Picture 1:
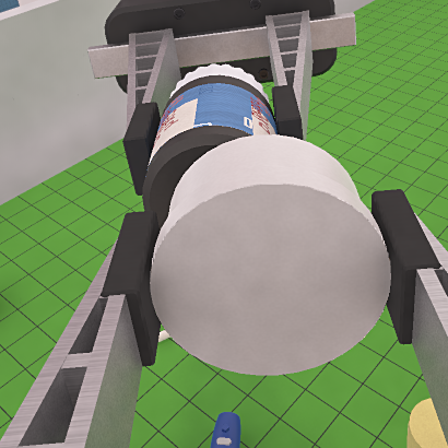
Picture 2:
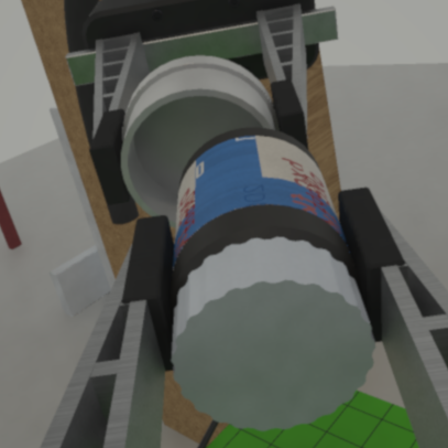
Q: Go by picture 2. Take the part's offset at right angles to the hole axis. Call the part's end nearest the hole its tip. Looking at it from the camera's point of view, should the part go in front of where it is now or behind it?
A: front
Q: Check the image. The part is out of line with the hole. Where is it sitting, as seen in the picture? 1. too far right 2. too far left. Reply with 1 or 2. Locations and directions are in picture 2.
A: 1
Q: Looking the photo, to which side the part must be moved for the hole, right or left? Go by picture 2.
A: Left
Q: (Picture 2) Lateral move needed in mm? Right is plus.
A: -12.6 mm
